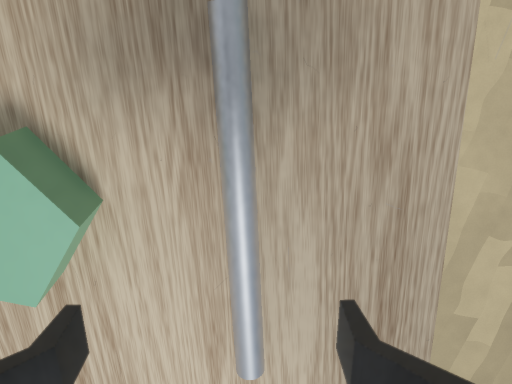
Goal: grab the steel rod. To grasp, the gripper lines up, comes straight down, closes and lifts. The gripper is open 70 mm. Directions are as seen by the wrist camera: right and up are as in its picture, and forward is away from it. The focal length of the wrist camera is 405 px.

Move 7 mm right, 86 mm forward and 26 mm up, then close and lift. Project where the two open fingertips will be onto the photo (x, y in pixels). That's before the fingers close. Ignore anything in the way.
(174, 216) and (317, 214)

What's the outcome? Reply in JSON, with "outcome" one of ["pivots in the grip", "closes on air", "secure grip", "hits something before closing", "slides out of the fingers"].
{"outcome": "secure grip"}
